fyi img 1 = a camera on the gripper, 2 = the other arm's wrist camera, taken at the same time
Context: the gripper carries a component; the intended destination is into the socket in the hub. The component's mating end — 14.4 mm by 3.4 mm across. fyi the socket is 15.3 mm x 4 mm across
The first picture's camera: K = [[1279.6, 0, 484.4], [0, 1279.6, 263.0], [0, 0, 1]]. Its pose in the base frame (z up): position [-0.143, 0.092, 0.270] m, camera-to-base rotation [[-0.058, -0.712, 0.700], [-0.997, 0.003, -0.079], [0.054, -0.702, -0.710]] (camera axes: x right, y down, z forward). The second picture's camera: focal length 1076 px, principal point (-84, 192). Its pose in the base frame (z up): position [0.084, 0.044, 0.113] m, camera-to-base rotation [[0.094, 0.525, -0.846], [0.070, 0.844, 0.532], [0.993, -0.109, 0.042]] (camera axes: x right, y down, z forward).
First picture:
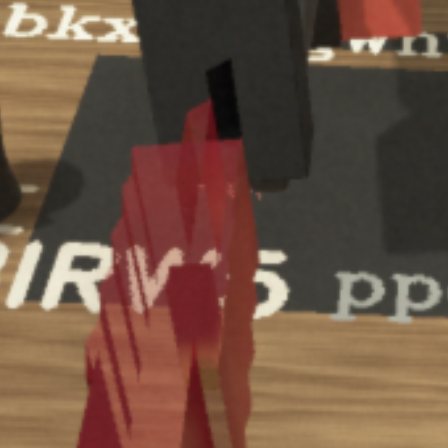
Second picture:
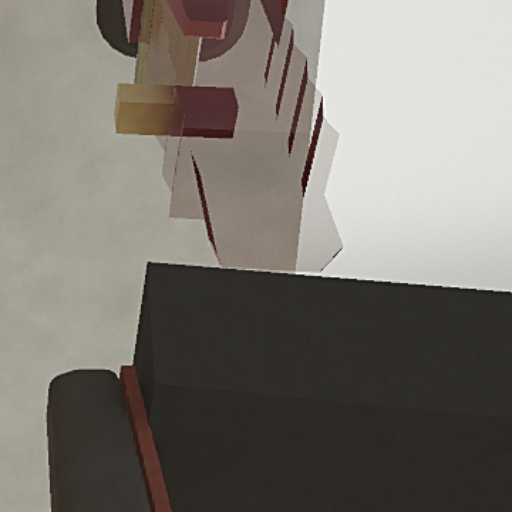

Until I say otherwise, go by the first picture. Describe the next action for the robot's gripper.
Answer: Swing the component's back end 3 degrees left, pivoting on its tip. Shift the component 1 mm right and 2 mm to the far side. Then guide it straight in.
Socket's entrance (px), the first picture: (224, 106)
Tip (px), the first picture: (206, 144)
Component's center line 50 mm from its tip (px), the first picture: (174, 380)
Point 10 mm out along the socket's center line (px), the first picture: (216, 136)
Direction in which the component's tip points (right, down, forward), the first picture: [-0.11, -0.56, 0.82]
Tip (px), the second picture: (273, 258)
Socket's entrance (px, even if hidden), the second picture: (271, 364)
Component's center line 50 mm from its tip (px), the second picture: (214, 46)
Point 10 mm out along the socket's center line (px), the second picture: (258, 299)
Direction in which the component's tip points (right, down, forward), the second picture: [-0.10, 0.57, -0.81]
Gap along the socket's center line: 18 mm
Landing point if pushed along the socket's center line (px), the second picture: (299, 368)
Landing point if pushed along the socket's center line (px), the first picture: (221, 90)
